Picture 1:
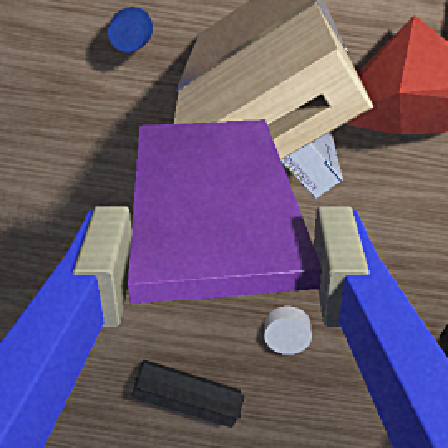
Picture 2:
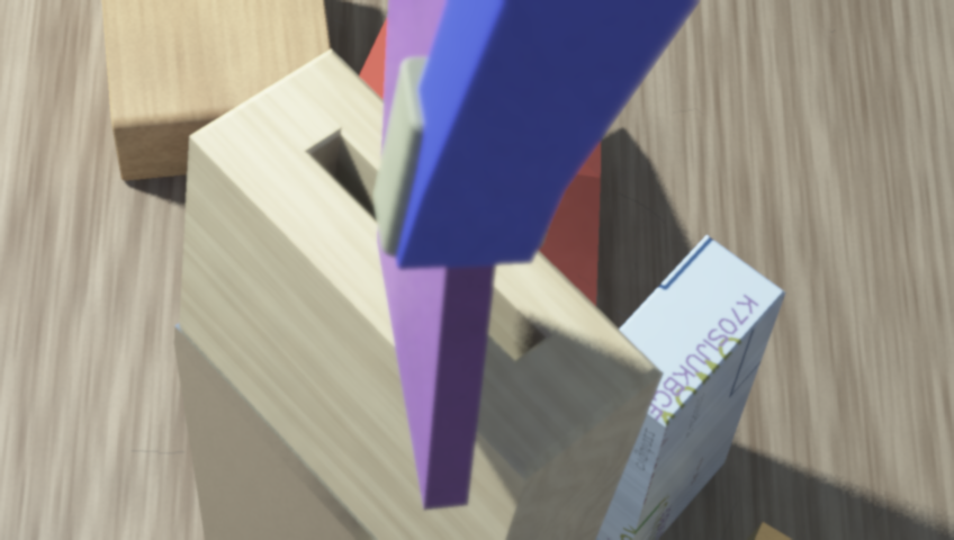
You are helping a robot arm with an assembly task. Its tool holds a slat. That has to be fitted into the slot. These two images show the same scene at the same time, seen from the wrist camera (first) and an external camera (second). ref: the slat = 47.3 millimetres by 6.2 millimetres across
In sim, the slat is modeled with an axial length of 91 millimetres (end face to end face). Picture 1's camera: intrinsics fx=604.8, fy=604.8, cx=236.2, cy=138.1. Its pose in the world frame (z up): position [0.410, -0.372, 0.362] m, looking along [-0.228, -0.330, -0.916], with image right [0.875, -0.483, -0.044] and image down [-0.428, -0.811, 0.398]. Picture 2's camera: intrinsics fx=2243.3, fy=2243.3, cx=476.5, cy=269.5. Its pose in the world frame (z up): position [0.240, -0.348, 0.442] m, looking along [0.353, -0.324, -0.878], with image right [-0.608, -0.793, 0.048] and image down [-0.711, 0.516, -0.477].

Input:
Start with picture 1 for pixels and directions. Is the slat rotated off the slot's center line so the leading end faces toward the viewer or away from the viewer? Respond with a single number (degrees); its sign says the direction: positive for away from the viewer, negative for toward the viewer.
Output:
3

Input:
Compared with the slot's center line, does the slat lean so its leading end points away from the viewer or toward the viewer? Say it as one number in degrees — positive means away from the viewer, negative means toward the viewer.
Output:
3

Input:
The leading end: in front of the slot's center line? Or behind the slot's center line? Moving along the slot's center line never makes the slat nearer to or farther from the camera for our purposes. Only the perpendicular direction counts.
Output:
in front

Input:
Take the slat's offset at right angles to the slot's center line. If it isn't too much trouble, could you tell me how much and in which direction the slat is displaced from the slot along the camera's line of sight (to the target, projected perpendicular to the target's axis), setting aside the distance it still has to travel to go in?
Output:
7.3 mm toward the camera

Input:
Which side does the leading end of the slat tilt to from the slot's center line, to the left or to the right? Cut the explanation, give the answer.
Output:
left

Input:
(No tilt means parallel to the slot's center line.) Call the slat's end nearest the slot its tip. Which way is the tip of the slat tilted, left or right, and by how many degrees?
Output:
Left, 5 degrees

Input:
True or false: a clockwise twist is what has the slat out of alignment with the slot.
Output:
True

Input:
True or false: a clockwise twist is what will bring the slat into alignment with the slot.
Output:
False

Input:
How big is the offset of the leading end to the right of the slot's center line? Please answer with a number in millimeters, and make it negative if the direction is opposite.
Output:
-26.9

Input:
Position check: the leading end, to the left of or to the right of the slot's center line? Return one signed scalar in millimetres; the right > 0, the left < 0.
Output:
-26.9

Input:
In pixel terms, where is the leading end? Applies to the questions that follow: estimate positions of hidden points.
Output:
[203, 129]

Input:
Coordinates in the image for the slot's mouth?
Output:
[273, 131]

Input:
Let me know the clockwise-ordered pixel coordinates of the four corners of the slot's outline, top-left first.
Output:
[218, 155], [321, 94], [329, 107], [228, 166]

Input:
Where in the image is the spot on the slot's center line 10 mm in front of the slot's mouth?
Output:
[275, 144]

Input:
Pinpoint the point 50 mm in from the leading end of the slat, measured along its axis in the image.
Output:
[213, 198]

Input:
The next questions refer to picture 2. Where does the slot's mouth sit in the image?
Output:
[426, 241]

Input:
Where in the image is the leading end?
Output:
[420, 368]

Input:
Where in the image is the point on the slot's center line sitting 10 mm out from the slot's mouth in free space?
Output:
[434, 205]

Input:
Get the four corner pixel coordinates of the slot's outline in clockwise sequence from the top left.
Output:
[309, 151], [341, 131], [547, 335], [515, 358]

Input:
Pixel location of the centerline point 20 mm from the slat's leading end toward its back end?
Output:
[427, 284]

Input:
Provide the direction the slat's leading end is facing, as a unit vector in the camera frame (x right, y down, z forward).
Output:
[-0.07, 0.61, 0.79]

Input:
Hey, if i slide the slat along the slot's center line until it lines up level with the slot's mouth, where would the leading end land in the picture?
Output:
[413, 398]

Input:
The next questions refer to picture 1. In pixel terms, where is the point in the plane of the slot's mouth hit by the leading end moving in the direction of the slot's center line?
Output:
[204, 119]

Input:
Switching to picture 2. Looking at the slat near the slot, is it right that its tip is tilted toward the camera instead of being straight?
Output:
Yes

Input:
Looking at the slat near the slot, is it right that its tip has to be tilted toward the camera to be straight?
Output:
No
